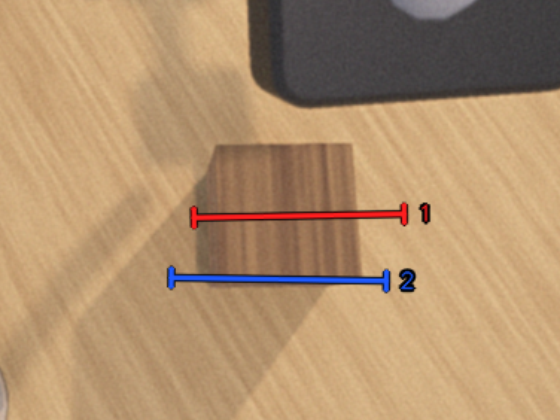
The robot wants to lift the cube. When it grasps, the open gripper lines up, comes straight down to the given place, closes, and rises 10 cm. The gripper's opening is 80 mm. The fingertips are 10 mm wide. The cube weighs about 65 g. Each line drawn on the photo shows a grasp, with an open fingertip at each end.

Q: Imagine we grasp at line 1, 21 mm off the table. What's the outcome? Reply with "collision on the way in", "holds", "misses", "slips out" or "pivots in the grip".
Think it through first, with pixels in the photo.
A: Open fingertips: [194, 217] and [404, 214]
Way in: clear.
The fingers overlap it by 27 mm from their tips.
Width at the pads: 47 mm
Once gripped, the pads press on it head-on.
Weight: about 65 g
Center of mass: [275, 220], 2 mm horizontally from the middle of where it's gripped
The pads can hold that.
Answer: holds
